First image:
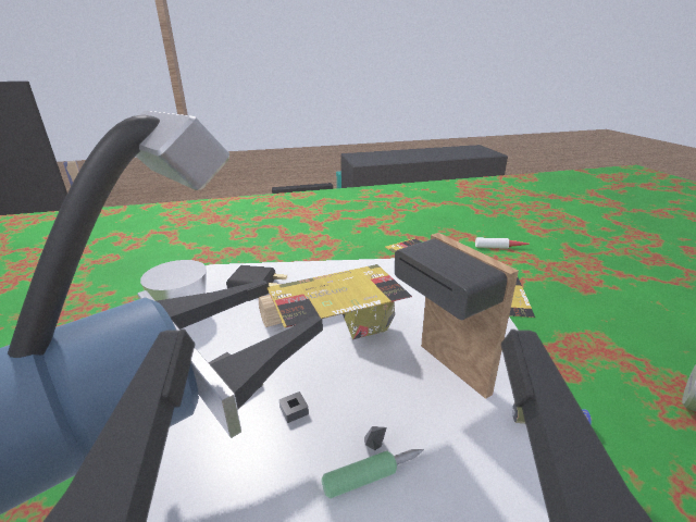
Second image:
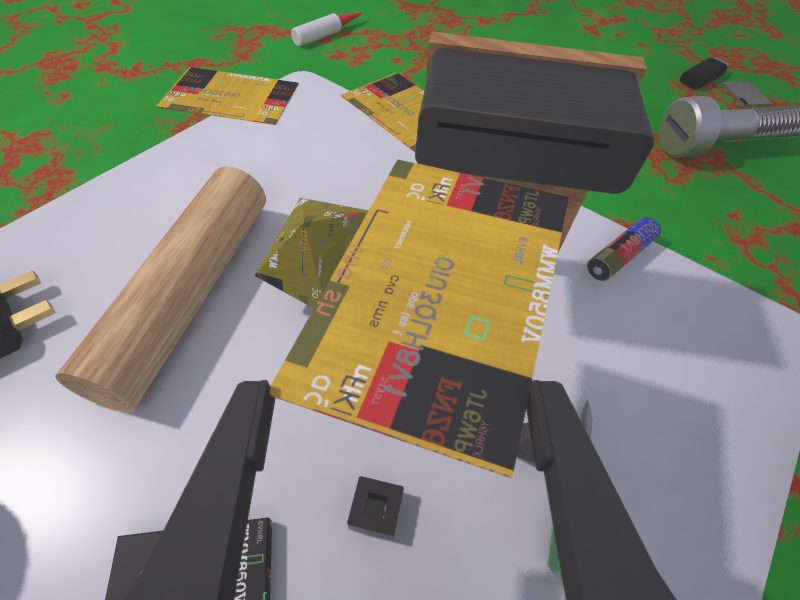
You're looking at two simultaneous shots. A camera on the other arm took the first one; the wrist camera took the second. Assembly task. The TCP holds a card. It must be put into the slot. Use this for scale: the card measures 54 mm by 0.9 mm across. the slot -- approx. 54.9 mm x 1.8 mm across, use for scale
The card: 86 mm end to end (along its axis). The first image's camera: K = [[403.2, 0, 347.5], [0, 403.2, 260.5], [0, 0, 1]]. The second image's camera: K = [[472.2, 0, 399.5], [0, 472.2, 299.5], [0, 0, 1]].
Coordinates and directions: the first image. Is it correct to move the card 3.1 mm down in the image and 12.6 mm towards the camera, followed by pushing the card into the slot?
Not yet. Swing the card's tail end 6 deg down in the image and 9 deg towards the camera, pivoting on its tip. Turn it 3 deg clockwise, as seen from its tail end. Then make that move, and guide it straight in.
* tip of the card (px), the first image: (393, 279)
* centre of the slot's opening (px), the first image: (424, 273)
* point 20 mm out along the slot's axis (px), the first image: (401, 281)
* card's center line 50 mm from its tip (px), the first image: (327, 294)
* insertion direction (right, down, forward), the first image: [0.85, -0.25, 0.47]
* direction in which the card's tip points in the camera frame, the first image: [0.93, -0.19, 0.31]
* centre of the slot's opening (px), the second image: (522, 135)
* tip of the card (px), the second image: (480, 178)
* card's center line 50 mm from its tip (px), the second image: (433, 301)
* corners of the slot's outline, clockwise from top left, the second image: (439, 121), (608, 144), (606, 149), (439, 126)
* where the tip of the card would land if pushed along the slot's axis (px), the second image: (482, 144)
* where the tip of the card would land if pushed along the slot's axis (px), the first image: (412, 272)
